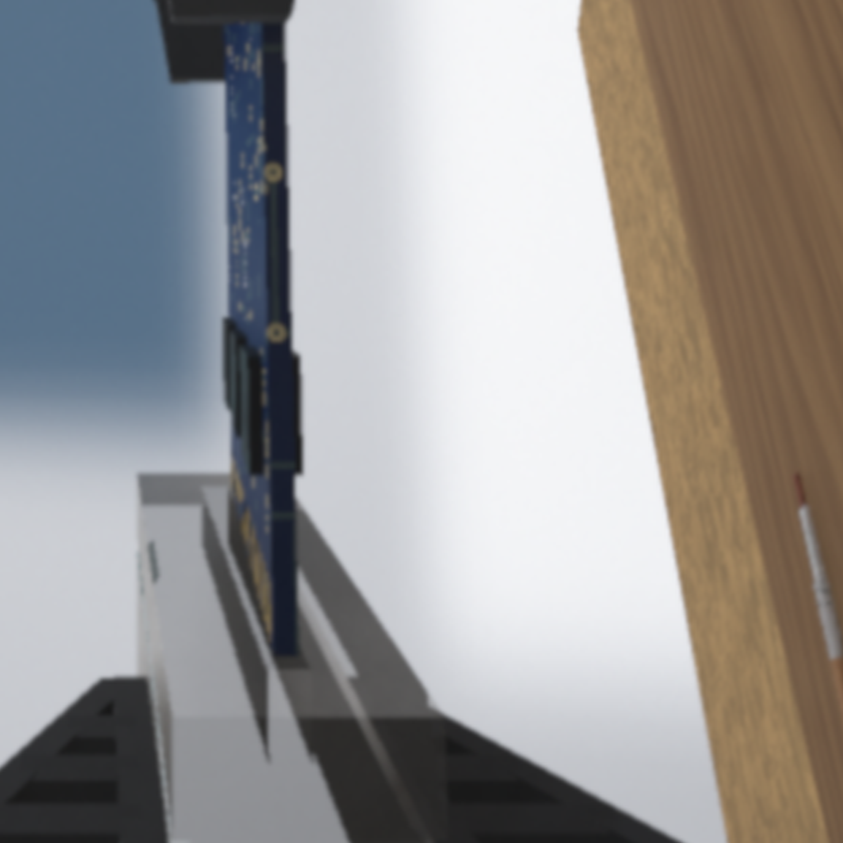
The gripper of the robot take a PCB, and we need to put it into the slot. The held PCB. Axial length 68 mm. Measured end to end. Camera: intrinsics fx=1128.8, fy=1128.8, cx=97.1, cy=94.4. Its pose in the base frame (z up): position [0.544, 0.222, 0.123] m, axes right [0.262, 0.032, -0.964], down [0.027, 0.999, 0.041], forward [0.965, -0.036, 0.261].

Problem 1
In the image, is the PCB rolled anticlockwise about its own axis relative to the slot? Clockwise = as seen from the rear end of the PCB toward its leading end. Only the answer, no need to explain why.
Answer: no
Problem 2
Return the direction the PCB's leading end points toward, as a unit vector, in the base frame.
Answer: [-0.09, 1.00, 0.01]
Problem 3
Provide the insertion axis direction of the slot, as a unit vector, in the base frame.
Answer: [-0.07, 1.00, 0.02]
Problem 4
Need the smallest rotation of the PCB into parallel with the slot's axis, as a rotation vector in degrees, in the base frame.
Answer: [0, 0, -2]
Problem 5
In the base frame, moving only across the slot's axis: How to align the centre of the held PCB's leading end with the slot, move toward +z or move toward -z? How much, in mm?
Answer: +z, 2.0 mm
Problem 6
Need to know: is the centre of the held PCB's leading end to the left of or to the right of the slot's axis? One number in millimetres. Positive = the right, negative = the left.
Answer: +1.2
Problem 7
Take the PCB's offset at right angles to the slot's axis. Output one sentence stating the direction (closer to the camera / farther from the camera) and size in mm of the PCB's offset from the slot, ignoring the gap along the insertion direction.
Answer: The PCB is 6.1 mm closer to the camera.
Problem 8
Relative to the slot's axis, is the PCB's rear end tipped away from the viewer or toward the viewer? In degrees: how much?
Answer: away, 1.6°
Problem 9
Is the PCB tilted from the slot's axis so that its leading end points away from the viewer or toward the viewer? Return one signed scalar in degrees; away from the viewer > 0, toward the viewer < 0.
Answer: -1.6
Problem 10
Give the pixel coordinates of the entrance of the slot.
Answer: (242, 556)
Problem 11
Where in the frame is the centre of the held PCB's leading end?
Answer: (256, 552)
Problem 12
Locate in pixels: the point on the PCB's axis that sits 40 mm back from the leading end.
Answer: (248, 69)
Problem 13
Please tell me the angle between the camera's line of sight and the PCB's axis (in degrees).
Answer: 75.1°
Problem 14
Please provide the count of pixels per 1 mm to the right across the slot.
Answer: 11.6
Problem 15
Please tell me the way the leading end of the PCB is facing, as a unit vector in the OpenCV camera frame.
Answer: [0.00, 0.99, -0.12]
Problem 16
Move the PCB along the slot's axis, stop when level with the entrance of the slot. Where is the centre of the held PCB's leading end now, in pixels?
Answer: (256, 579)
